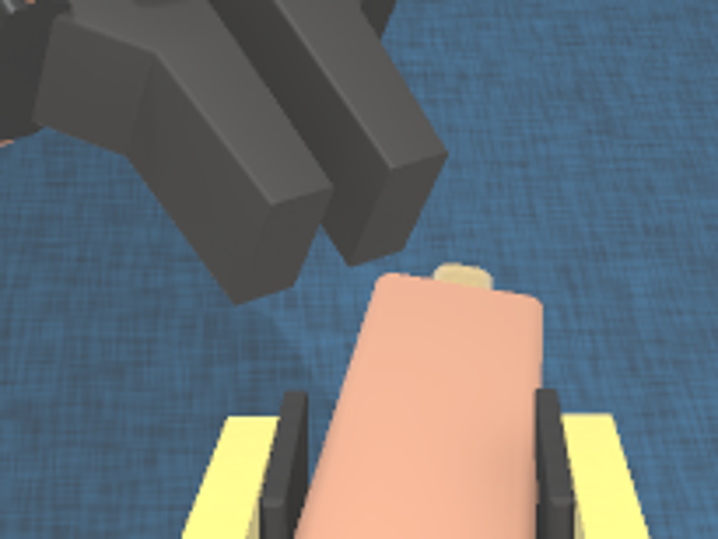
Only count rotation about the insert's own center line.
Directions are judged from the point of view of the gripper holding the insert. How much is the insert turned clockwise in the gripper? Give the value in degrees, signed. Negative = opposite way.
9.0
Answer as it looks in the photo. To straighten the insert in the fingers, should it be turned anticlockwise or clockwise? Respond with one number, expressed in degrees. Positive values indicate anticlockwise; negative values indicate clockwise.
9.0
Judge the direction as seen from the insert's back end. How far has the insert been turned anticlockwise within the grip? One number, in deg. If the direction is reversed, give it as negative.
-9.0
